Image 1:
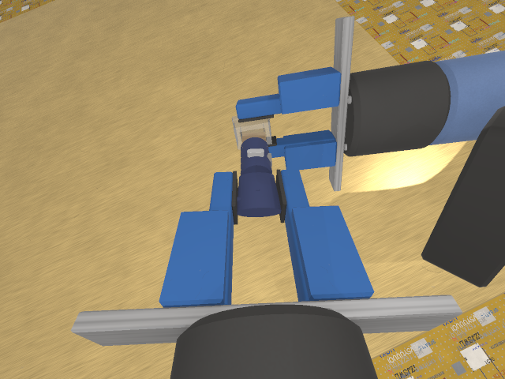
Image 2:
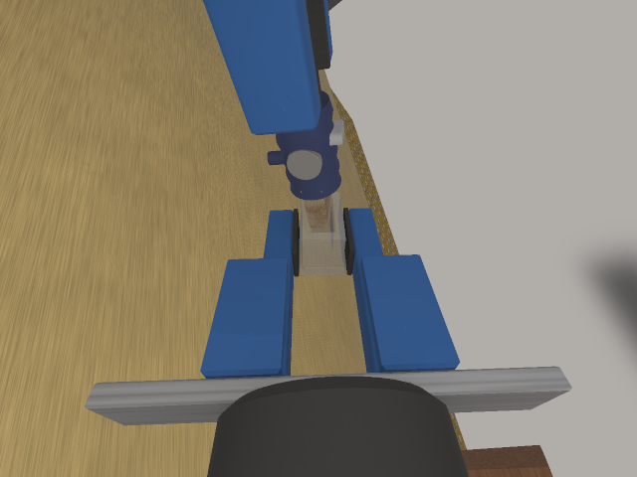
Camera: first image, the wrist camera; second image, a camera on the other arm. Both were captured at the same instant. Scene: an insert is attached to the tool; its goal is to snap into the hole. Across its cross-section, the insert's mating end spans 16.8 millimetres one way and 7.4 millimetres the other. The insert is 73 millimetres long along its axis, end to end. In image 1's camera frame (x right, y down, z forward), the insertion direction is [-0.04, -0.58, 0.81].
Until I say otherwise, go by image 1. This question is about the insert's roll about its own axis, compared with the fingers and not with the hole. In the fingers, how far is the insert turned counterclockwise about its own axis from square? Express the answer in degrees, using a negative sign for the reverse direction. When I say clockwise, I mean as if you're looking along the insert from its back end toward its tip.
0
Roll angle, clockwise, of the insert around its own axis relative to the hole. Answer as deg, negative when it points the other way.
8
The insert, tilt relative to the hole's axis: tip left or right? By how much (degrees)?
1 degree right
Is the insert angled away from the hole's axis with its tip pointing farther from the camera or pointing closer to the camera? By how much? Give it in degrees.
9 degrees closer
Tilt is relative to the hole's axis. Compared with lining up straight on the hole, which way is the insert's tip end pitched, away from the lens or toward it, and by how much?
Toward the lens, 9°
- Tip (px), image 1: (253, 136)
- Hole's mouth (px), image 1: (253, 136)
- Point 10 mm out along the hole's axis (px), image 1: (253, 141)
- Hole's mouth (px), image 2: (321, 214)
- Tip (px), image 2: (321, 213)
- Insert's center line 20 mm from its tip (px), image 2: (313, 173)
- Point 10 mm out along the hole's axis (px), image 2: (322, 196)
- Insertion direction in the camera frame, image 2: [0.00, 0.62, 0.78]
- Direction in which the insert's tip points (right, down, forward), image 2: [0.15, 0.64, 0.75]
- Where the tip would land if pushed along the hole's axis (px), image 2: (321, 214)
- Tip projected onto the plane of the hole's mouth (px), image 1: (253, 136)
